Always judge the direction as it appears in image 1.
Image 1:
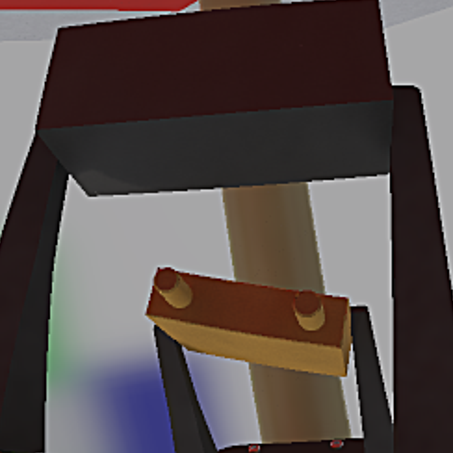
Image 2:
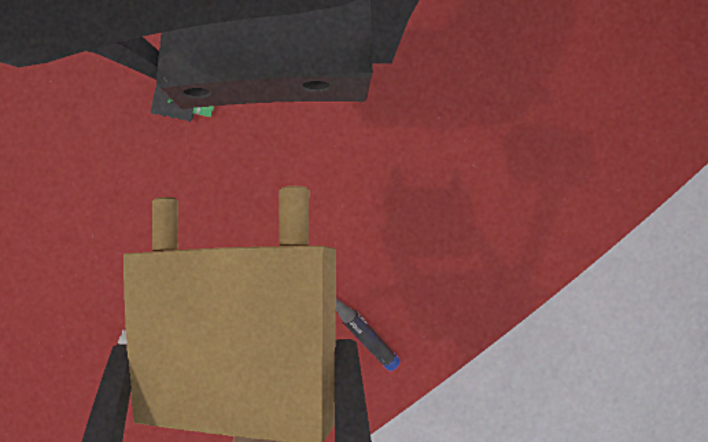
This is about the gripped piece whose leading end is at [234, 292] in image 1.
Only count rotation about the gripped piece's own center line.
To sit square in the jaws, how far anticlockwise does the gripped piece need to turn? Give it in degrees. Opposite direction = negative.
13
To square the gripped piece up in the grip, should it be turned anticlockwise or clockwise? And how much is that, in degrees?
13 degrees anticlockwise
